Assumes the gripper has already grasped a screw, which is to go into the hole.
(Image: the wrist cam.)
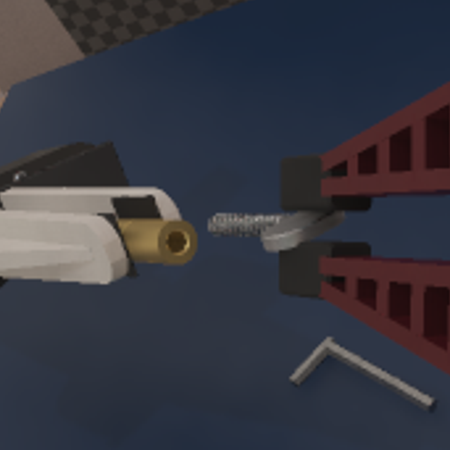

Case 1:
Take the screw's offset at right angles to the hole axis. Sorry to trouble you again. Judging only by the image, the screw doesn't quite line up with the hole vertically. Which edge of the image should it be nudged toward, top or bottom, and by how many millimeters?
Bottom, 3.5 mm

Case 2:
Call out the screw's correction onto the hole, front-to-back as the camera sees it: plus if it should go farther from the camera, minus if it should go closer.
+3.4 mm
